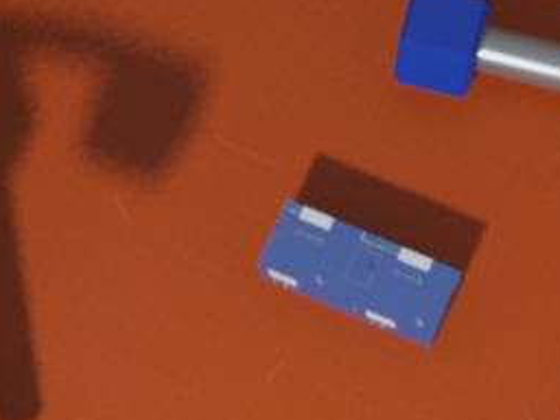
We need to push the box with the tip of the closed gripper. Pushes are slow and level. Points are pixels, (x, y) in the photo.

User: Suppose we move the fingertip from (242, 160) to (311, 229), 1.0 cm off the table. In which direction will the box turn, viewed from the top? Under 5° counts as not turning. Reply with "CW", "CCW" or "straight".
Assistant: straight
